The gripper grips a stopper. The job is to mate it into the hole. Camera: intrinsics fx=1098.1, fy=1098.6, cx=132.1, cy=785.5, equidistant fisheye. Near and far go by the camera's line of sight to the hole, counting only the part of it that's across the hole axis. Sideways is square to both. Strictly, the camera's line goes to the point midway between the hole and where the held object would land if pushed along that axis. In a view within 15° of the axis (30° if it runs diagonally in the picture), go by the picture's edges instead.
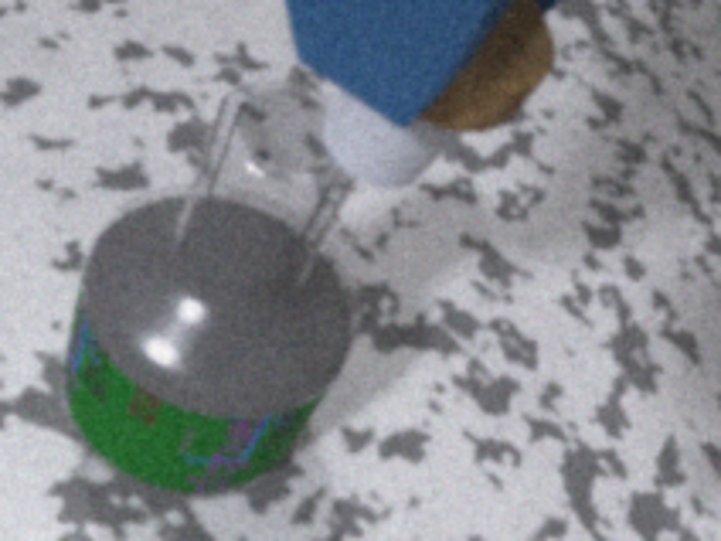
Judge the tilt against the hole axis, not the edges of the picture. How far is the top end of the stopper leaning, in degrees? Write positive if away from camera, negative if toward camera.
-4°
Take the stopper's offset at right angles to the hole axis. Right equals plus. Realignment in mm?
-11.6 mm
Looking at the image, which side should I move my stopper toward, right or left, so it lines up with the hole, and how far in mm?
Left, 11.6 mm
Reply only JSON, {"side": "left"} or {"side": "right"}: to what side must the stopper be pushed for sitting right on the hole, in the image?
{"side": "left"}
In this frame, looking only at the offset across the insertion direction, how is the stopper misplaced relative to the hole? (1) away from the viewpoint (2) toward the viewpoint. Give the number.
2
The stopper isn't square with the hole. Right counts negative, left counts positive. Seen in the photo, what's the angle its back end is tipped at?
-4°
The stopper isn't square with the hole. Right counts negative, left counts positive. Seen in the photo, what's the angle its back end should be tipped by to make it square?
4°
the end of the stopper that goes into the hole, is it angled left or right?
left
